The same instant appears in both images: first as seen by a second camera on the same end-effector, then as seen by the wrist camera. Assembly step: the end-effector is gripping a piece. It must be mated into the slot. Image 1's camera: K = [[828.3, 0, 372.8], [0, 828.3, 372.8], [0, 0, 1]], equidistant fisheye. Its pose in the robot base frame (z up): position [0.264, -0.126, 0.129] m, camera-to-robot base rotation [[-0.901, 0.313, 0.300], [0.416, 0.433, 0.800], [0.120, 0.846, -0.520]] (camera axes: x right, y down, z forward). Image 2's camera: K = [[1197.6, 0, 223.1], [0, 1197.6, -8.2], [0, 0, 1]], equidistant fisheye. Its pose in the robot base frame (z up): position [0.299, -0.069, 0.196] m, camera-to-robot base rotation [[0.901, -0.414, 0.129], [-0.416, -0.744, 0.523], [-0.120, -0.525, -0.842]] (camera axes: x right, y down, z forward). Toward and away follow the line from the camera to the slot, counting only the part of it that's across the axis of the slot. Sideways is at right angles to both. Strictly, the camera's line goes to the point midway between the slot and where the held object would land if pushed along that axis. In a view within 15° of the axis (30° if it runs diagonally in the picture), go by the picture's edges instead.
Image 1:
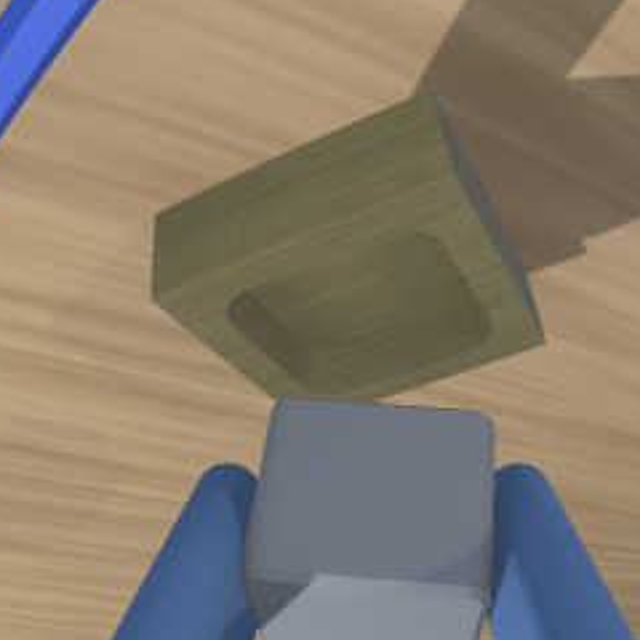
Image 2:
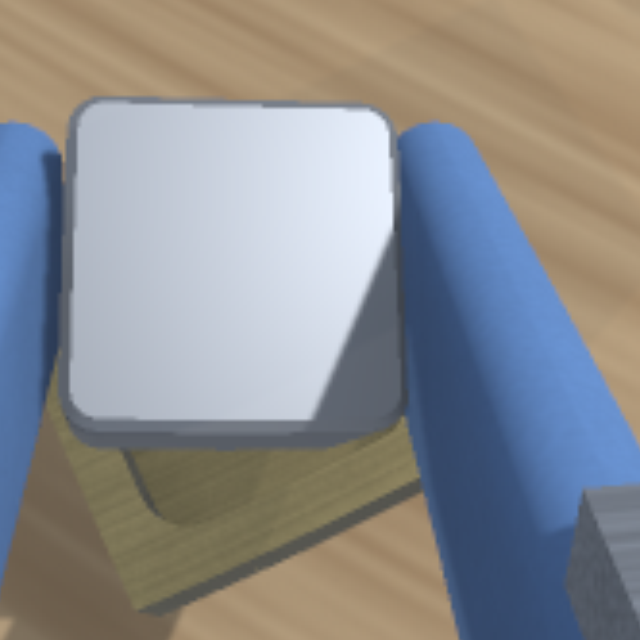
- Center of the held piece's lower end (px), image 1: [383, 460]
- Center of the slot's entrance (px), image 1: [365, 322]
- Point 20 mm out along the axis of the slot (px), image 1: [381, 439]
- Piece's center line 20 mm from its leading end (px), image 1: [368, 596]
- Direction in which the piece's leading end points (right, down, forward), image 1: [0.10, -0.78, 0.62]
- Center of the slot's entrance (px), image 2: [233, 356]
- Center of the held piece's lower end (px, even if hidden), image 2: [210, 311]
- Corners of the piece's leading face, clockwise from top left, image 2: [83, 183], [334, 189], [342, 439], [76, 438]
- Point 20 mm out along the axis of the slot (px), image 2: [211, 308]
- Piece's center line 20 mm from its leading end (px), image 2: [230, 270]
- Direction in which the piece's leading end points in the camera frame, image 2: [-0.10, 0.43, 0.90]
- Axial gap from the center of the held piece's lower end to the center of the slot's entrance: 23.9 mm
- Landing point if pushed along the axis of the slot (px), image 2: [236, 368]
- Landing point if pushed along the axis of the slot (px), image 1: [362, 316]
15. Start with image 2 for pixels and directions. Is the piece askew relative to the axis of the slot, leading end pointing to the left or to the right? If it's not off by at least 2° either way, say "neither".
Left
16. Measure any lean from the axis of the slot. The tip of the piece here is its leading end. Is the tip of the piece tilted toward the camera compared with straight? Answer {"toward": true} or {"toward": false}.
{"toward": false}
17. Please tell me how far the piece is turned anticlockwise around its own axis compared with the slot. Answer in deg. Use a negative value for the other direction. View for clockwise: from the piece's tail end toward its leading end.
-24.6
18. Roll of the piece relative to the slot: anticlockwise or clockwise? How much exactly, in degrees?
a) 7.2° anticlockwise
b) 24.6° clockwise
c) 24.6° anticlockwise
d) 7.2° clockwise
b
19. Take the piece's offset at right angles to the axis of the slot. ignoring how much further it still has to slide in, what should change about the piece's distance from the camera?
make it farther
